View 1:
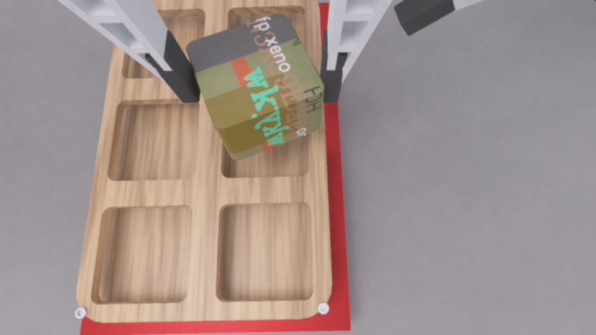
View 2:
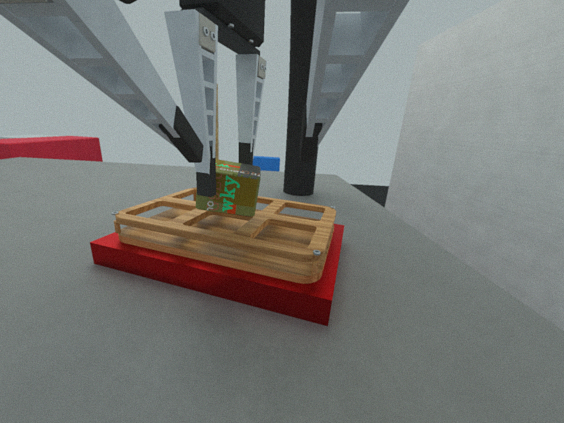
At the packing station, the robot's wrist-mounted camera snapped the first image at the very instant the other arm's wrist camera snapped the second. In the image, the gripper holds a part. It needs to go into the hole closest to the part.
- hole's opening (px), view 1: [265, 135]
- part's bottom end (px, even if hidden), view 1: [262, 107]
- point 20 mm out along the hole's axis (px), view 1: [260, 122]
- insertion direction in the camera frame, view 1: [0.02, 0.26, 0.97]
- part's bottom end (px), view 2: [228, 203]
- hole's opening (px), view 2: [220, 219]
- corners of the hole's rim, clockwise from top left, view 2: [180, 224], [211, 208], [254, 215], [231, 234]
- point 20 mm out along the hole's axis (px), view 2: [220, 201]
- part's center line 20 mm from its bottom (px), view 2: [230, 184]
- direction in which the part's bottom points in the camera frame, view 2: [-0.18, 0.92, 0.35]
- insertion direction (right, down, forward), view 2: [-0.07, 0.95, 0.32]
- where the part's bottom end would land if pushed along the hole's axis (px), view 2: [228, 221]
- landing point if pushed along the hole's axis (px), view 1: [266, 120]
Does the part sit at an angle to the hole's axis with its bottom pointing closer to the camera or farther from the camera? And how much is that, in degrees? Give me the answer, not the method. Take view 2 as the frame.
4° farther
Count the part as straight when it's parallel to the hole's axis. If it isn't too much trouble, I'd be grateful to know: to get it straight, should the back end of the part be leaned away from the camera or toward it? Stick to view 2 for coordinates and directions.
Away
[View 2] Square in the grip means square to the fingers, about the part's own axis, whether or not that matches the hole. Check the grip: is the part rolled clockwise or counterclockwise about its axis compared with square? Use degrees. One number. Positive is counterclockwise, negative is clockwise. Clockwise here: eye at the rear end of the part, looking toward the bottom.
24
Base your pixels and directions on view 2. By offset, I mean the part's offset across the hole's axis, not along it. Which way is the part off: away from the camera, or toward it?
toward
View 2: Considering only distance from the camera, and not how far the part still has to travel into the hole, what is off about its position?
It is too close to the camera
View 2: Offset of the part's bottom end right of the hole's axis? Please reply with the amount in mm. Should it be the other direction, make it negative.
8.2
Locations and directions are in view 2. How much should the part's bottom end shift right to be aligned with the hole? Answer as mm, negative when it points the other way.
-8.2
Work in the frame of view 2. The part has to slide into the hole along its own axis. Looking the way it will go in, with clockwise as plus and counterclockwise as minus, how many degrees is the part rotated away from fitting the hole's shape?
-22°
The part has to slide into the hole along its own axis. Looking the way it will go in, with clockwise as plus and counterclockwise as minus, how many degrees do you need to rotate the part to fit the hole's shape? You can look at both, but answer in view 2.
+22°
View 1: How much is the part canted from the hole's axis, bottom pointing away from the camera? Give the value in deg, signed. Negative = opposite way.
-7
